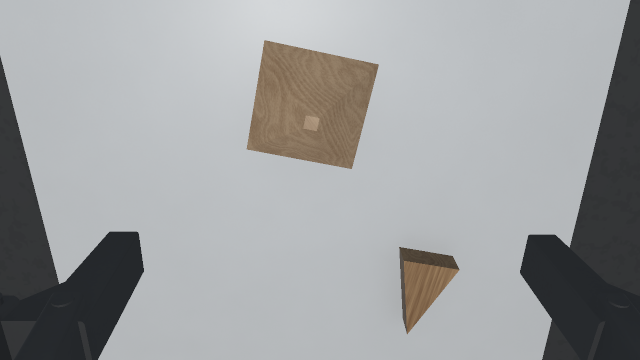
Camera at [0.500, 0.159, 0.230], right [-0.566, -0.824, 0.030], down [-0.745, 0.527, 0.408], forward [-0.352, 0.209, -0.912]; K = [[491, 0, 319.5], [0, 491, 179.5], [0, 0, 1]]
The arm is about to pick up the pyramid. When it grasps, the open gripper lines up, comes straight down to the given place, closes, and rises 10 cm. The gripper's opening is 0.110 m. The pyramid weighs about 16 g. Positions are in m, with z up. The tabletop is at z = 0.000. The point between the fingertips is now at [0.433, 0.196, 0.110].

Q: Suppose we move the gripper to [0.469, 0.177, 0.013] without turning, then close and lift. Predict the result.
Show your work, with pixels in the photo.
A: Open fingertips: [184, 49] and [438, 55]
Their height above the table: 0.013 m
Way in: clear.
Between the pads: nothing. They close 0.005 m short of it.
Answer: The fingers miss it, and close on air.
